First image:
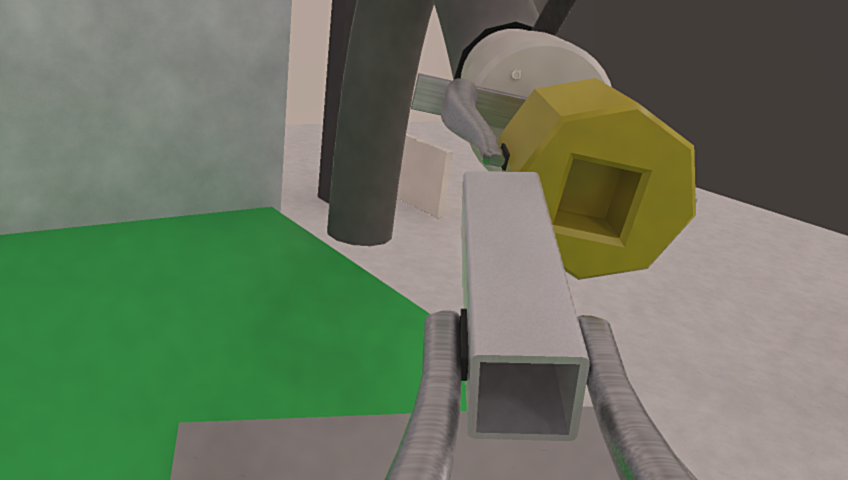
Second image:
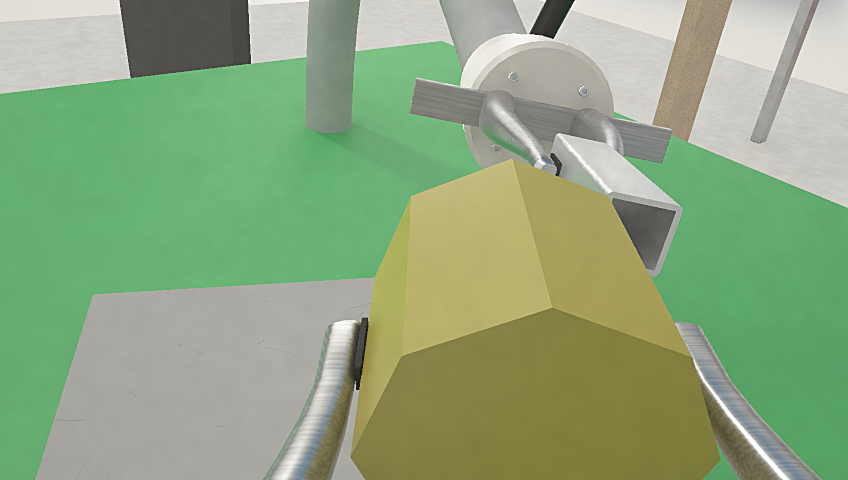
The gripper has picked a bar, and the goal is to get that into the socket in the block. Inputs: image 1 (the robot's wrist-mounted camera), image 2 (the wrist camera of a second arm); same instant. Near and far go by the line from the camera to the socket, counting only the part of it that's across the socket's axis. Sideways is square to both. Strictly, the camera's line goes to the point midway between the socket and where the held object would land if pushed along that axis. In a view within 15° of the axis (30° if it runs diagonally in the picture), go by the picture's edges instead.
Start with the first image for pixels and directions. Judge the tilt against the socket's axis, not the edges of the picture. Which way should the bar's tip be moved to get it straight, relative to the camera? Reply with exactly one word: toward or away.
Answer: away
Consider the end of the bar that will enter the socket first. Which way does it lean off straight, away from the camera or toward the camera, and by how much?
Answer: Toward the camera, 7°
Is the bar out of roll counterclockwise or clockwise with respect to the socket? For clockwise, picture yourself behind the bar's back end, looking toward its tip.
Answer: counterclockwise
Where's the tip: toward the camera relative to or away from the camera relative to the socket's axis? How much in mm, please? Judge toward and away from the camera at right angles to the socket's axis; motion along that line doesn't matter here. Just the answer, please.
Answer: 22.5 mm toward
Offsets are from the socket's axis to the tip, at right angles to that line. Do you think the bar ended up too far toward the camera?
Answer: Yes
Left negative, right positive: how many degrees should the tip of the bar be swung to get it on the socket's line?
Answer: -6°
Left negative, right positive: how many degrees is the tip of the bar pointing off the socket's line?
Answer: 6°
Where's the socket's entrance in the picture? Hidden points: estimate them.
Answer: (598, 201)
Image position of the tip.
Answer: (499, 205)
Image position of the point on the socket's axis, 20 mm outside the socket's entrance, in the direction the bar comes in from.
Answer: (615, 224)
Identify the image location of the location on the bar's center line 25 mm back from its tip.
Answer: (505, 254)
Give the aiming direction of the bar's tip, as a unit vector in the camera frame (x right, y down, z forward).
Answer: [0.03, -0.51, 0.86]
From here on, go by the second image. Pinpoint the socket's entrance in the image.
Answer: (513, 281)
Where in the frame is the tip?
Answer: (634, 235)
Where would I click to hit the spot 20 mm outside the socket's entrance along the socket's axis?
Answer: (505, 238)
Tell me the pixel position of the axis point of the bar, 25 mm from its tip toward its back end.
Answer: (609, 205)
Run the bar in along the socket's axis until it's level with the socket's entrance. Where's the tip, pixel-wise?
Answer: (661, 285)
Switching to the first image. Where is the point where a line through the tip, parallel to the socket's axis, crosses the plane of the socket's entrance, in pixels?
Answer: (491, 181)
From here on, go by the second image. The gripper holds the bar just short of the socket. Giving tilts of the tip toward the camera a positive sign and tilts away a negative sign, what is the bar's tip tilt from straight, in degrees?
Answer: +9°
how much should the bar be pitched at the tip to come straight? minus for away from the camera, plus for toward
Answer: -9°
